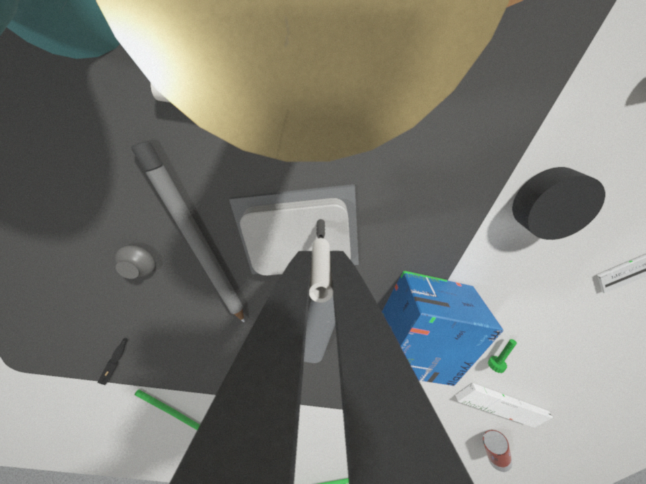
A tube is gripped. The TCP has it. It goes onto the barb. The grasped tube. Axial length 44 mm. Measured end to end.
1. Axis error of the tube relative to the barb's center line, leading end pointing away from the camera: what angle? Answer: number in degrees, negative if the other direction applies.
9

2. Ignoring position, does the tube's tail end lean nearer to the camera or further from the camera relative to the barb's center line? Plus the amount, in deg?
9° nearer

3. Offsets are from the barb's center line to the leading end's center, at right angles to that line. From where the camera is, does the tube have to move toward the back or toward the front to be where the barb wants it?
front

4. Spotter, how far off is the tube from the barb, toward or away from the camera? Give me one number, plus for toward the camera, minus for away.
-1.2 mm
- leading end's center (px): (320, 246)
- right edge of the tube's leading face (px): (329, 246)
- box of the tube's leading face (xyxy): [312, 238, 329, 253]
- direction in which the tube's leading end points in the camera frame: [-0.01, -0.39, 0.92]
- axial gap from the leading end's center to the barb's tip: 7.8 mm
